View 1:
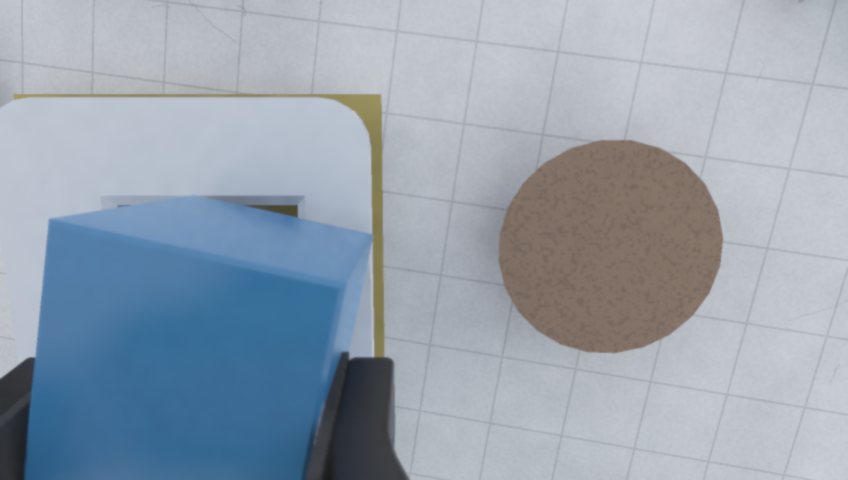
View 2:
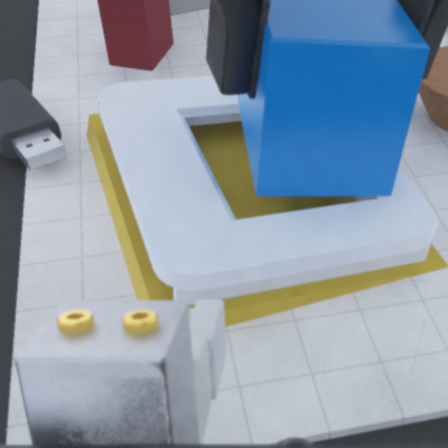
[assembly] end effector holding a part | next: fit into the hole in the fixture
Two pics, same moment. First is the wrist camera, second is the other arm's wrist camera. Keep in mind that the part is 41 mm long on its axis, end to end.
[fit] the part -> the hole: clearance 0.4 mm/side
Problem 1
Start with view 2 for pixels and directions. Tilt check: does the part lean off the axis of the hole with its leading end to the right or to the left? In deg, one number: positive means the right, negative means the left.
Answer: 0
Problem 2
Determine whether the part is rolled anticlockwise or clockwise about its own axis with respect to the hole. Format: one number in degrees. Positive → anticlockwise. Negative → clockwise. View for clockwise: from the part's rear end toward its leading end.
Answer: -12
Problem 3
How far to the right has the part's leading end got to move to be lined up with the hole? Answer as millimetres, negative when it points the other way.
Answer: -10
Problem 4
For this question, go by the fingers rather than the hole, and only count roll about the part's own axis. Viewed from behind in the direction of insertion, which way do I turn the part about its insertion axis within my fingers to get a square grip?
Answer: Anticlockwise
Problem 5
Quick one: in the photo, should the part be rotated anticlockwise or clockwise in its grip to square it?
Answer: It should be rotated anticlockwise in its grip.
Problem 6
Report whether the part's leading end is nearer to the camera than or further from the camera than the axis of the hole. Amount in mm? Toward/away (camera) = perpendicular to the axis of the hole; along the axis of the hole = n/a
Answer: further, 4 mm
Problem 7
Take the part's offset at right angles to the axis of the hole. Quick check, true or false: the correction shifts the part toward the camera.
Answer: True
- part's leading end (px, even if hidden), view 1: [264, 332]
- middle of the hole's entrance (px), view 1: [212, 328]
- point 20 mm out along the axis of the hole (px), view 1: [165, 367]
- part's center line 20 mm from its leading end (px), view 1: [229, 372]
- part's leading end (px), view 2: [308, 145]
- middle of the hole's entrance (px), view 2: [271, 151]
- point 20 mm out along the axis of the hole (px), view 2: [277, 84]
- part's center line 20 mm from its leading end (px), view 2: [317, 79]
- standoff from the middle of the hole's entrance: 1 mm
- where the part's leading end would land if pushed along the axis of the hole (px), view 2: [307, 148]
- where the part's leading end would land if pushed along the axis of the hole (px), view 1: [265, 331]
